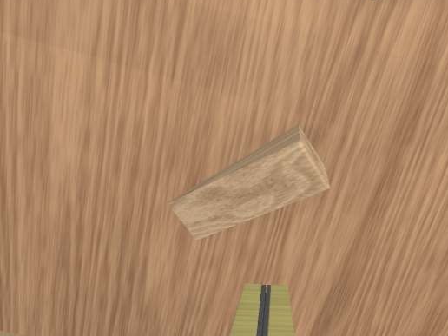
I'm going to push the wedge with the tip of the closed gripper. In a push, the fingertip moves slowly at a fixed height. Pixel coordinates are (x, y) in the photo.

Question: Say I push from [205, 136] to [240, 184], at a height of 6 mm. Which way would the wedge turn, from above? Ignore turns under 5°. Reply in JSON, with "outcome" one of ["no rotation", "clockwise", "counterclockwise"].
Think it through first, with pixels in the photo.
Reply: In the photo, it goes mostly down.
The center of mass is at [262, 180]. Projected to the push's height, it's at [263, 176].
The push's line passes left of the center of mass.
Pushing down, left of the center of mass, turns it counterclockwise.
Answer: {"outcome": "counterclockwise"}
